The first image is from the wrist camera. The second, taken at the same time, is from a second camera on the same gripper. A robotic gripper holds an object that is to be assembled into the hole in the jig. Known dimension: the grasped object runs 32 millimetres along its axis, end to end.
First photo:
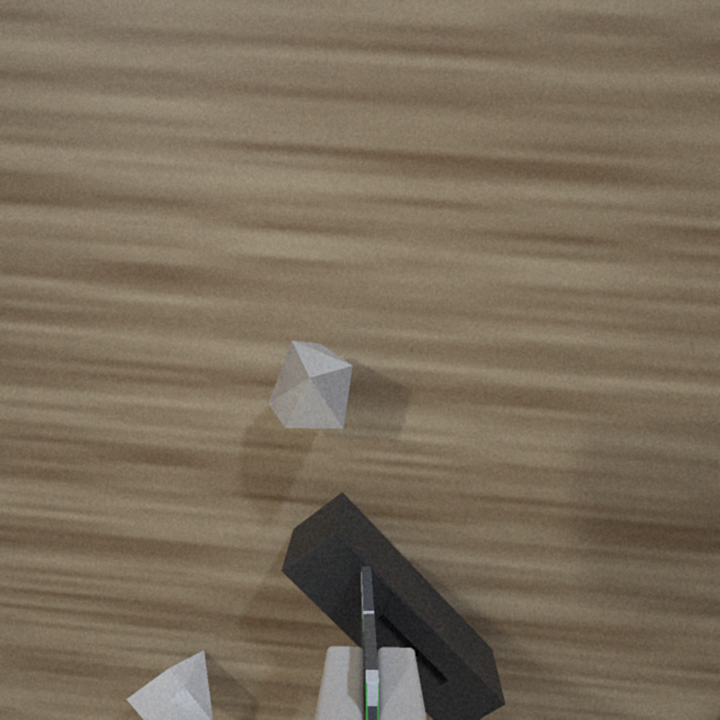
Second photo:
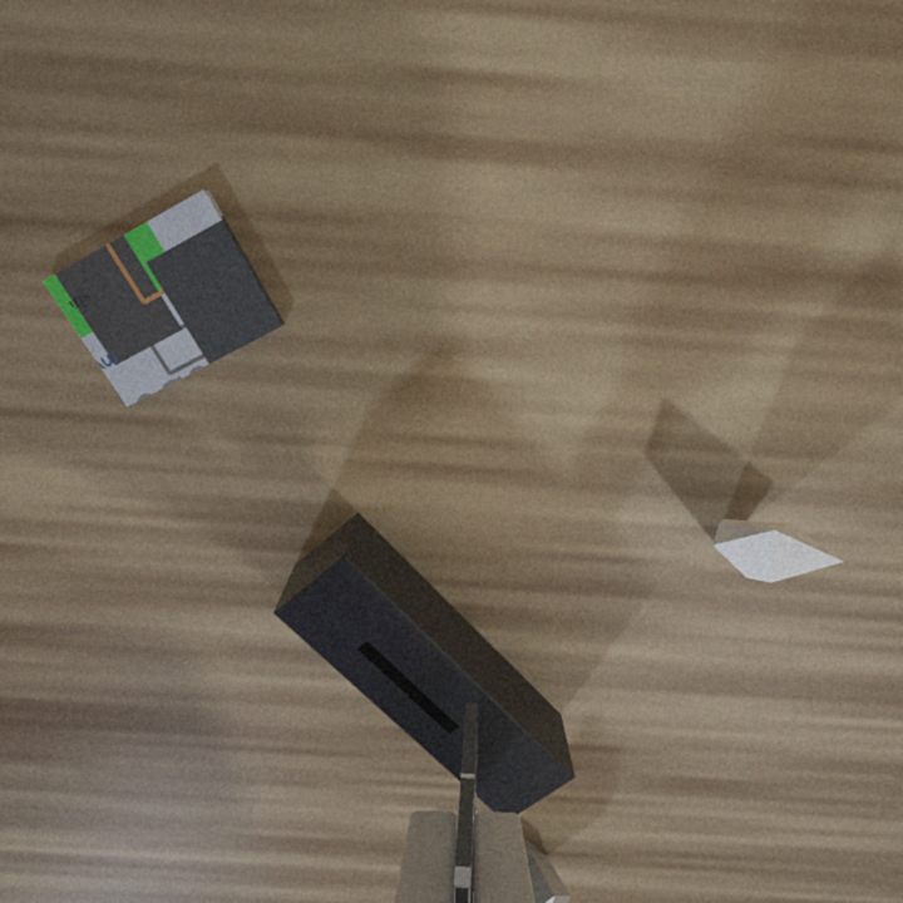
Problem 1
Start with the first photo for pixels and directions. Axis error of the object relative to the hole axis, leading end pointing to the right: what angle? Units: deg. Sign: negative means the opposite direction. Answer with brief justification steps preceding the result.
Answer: Leading end at [366, 613]
20 mm back along its center line: [369, 684]
If it were straight, that would be at [362, 690]
The difference has a component of 7.4 px to the right
At about 5.23 px/mm, that's 7.4 / 5.23 = 1.4 mm
Its tail end leans asin(1.4 / 20) = 4° that way, so its leading end points to the left
=> -4
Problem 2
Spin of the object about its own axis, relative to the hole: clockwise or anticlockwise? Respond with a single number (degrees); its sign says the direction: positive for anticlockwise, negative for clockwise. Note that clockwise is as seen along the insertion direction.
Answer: -41
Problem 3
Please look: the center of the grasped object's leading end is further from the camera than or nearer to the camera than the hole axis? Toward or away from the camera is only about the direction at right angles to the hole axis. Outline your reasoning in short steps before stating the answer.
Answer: The first photo: leading end at [366, 613], hole at [412, 650]
The second photo: leading end at [471, 753], hole at [409, 688]
Let g be the gap along the axis, d the offset away from the first photo's camera, and s the offset to the right in the first photo
s ≈ -10.7 mm
In the first photo it looks -7.6 mm out along the axis: 0.71 g + 0.71 d + 0.04 s = -7.6
In the second photo it looks 10.1 mm out along the axis: 0.63 g - 0.77 d + 0.09 s = 10.1
Solving: g = 2.3 mm, d = -12.4 mm
=> Nearer
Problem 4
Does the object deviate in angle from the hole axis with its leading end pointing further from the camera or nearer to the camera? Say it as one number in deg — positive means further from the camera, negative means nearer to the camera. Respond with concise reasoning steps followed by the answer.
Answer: Leading end at [366, 613]
20 mm back along its center line: [369, 684]
If it were straight, that would be at [362, 690]
The difference has a component of 5.2 px nearer to the camera
At about 4.15 px/mm, that's 5.2 / 4.15 = 1.3 mm
Its tail end leans asin(1.3 / 20) = 4° that way, so its leading end points further from the camera
=> +4
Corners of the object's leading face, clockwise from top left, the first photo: [361, 566], [370, 565], [370, 658], [361, 658]
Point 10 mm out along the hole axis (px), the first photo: [414, 687]
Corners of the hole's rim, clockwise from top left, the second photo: [356, 648], [367, 640], [459, 727], [449, 734]
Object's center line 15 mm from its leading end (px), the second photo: [467, 829]
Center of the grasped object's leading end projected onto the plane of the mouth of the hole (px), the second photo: [470, 743]
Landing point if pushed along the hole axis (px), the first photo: [366, 605]
